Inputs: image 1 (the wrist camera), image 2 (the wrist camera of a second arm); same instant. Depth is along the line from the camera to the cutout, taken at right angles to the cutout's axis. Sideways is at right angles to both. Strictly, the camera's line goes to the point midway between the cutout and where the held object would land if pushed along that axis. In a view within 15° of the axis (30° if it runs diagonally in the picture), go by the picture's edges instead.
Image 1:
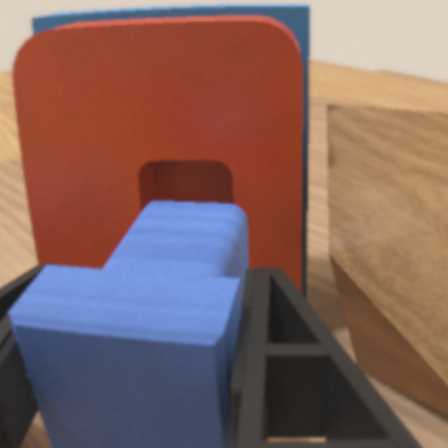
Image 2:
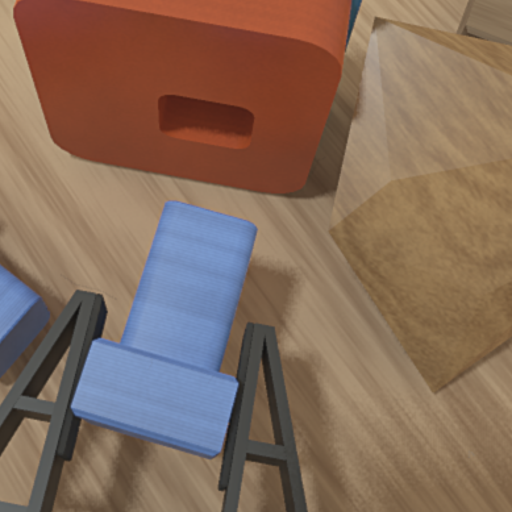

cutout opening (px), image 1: [186, 206]
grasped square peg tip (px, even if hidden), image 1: [197, 249]
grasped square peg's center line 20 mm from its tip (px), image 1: [169, 311]
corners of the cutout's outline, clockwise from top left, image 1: [136, 160], [232, 160], [235, 249], [144, 248]
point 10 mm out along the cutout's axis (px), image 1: [178, 223]
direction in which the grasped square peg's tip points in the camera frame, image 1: [0.09, -0.41, 0.91]
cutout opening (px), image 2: [205, 122]
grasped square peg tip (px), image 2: [211, 223]
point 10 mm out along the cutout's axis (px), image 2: [196, 163]
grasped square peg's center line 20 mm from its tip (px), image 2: [183, 317]
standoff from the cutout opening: 22.9 mm
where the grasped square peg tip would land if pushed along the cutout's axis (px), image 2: [230, 126]
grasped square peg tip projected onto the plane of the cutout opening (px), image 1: [211, 204]
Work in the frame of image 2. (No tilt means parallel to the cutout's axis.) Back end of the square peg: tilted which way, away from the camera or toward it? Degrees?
Away from the camera, 4°
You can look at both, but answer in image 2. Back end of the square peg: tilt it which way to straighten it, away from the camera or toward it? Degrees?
Toward the camera, 4°
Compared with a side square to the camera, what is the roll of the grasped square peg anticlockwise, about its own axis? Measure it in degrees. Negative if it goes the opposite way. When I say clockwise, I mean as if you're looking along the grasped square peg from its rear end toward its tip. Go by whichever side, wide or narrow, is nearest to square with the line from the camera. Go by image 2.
4
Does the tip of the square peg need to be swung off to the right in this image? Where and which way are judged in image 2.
No.
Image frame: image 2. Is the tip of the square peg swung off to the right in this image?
Yes.
